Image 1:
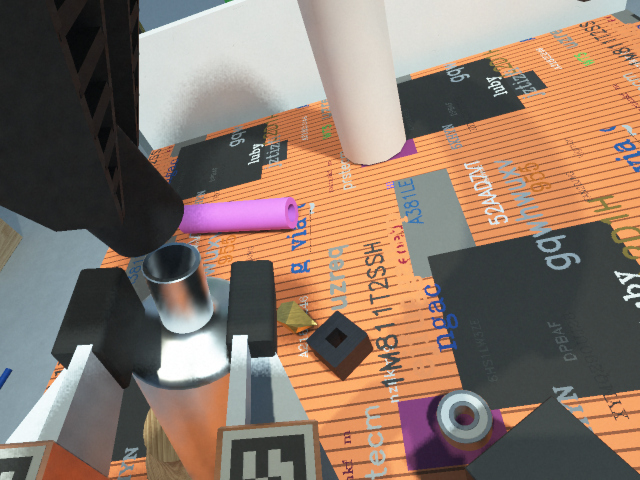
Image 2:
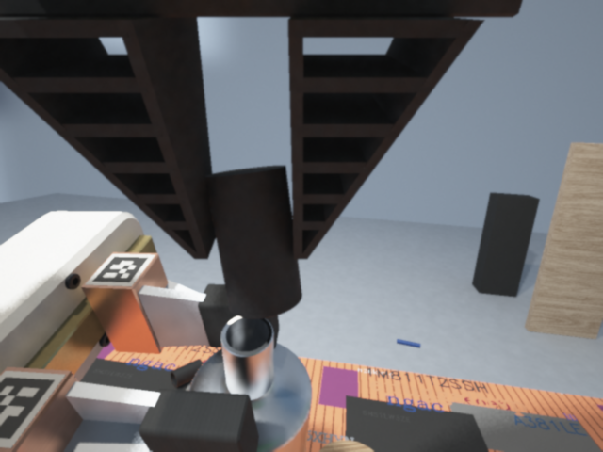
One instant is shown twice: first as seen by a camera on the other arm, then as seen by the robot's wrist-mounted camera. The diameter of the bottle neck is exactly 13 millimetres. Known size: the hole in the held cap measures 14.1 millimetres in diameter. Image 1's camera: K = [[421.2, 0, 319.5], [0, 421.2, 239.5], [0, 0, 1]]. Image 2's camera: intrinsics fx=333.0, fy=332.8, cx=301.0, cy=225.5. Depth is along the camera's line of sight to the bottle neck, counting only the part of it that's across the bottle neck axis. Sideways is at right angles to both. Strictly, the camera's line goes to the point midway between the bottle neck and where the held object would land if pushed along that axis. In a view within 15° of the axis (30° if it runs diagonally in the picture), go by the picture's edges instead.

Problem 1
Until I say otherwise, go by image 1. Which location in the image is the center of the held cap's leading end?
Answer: x=147, y=222
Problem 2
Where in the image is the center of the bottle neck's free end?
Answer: x=171, y=261
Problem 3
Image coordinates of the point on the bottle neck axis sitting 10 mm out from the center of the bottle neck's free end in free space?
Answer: x=160, y=228
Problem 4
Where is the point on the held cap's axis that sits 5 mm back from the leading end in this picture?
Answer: x=133, y=209
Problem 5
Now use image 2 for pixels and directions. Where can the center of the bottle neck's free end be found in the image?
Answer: x=247, y=333
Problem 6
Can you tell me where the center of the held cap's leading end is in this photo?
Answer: x=266, y=300
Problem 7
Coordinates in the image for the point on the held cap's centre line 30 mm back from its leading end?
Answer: x=247, y=178
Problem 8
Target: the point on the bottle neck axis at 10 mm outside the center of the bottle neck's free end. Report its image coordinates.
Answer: x=245, y=305
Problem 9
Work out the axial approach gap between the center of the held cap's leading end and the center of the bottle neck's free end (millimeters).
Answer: 8 mm
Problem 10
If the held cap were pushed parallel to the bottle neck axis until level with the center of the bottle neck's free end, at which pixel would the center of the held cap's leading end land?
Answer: x=266, y=322
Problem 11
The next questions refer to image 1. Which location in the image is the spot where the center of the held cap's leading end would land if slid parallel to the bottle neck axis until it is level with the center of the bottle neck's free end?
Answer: x=157, y=249
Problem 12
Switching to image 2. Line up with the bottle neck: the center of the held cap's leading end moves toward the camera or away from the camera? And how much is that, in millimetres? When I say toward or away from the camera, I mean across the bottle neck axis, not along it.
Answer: Toward, 3 mm
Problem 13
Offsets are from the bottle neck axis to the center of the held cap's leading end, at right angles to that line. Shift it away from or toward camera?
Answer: Toward
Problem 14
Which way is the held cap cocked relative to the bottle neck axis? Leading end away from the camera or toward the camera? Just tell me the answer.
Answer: Toward
